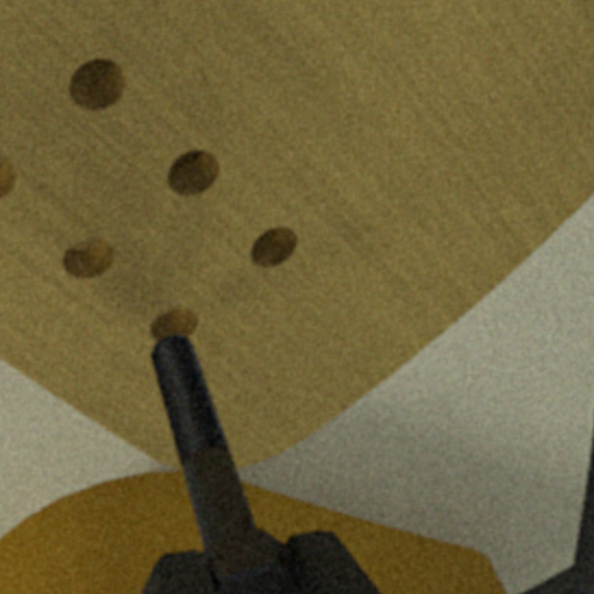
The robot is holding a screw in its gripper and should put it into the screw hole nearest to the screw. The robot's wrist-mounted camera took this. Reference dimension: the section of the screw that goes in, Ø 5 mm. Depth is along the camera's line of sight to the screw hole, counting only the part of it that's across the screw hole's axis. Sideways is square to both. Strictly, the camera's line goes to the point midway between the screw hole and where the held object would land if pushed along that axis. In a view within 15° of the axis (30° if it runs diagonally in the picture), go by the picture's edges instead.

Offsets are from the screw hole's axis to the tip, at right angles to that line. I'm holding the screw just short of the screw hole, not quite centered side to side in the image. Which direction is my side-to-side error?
Leftward.

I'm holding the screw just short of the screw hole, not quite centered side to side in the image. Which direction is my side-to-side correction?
Rightward.

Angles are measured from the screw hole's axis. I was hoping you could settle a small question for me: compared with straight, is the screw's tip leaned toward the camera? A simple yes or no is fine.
No

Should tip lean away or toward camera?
toward

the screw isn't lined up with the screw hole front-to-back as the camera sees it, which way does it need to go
back, away from the camera

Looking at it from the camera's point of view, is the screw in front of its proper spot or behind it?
front

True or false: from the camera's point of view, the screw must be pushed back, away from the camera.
True
